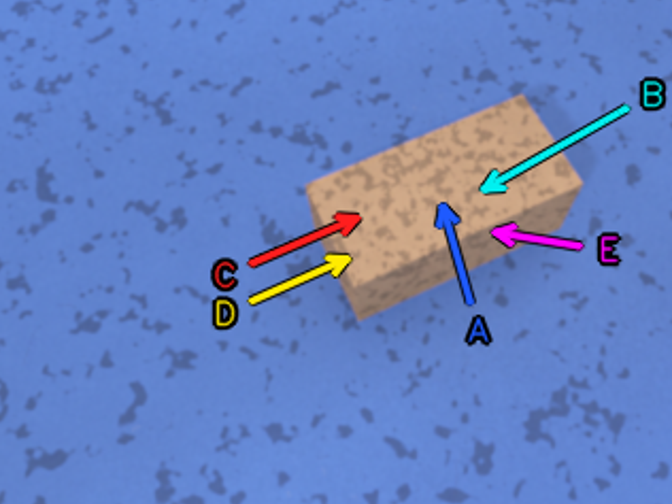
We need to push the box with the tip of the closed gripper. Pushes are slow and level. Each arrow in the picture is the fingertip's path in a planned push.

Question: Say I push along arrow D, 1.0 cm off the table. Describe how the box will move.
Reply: It slides along with almost no turn.
